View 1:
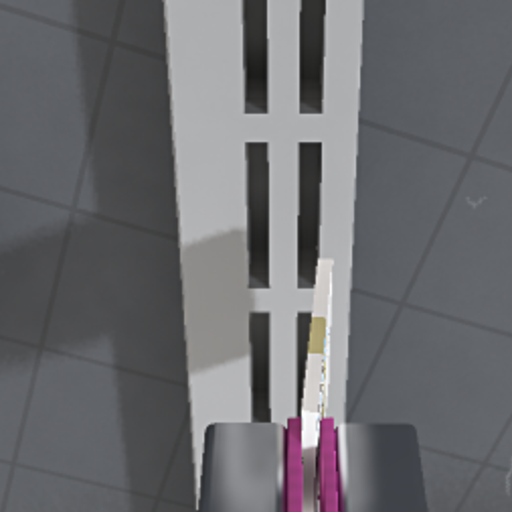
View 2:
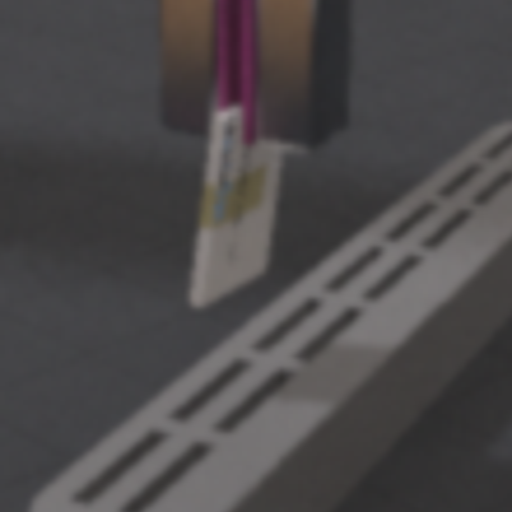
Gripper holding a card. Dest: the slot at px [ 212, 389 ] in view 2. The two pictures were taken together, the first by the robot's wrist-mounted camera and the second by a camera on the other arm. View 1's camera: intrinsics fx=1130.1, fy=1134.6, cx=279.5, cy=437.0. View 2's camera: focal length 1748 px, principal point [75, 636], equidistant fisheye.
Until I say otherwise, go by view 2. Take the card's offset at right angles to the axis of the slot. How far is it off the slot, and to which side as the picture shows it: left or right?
2.5 mm to the right
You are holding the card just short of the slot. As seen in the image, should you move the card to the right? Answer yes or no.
No
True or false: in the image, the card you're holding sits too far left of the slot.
False
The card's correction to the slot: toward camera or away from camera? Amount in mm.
Toward camera, 9.7 mm.
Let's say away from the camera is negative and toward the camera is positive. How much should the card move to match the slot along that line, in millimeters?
+9.7 mm
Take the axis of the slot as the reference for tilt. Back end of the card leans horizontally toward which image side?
Right
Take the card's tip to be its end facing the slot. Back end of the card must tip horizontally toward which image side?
Left
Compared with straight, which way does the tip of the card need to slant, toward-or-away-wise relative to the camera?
Away from the camera
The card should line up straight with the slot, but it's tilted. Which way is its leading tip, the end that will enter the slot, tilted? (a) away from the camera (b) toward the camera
b
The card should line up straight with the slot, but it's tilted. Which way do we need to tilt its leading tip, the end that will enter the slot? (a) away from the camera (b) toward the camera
a
